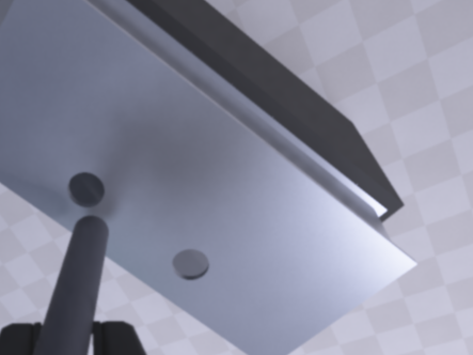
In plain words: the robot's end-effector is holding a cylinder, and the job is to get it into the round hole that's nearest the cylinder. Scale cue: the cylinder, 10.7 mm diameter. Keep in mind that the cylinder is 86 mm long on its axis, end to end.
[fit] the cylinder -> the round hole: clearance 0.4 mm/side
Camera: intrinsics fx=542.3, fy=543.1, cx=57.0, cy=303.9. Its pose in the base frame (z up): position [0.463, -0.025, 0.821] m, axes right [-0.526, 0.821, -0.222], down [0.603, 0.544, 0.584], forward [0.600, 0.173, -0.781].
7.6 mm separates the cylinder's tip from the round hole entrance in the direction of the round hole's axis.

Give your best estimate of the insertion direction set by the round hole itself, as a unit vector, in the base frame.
[0.00, 0.00, -1.00]
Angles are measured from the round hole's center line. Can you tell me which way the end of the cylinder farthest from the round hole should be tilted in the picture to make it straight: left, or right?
Left
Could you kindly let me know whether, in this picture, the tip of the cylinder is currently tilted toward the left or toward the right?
The tip is tilted toward the left.
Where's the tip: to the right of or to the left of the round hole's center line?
right
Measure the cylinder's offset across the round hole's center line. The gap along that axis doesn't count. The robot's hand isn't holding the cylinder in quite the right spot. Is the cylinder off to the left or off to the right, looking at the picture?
It's off to the right.
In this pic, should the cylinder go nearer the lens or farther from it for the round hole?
Nearer
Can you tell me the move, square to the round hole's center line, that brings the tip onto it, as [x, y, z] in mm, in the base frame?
[-6.0, -7.9, 0.0]
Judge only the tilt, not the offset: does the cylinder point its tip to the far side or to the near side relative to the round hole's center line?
far side
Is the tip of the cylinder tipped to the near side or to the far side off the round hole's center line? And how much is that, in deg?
7° to the far side
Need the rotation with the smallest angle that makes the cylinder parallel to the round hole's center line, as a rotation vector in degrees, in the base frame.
[0, 7, 0]
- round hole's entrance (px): (85, 190)
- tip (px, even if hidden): (91, 230)
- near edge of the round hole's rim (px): (92, 173)
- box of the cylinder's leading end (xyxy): [77, 217, 105, 243]
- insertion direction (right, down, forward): [0.22, -0.58, 0.78]
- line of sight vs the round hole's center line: 27°
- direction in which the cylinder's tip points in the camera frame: [0.15, -0.50, 0.85]
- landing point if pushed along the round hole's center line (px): (95, 219)
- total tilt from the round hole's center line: 7°
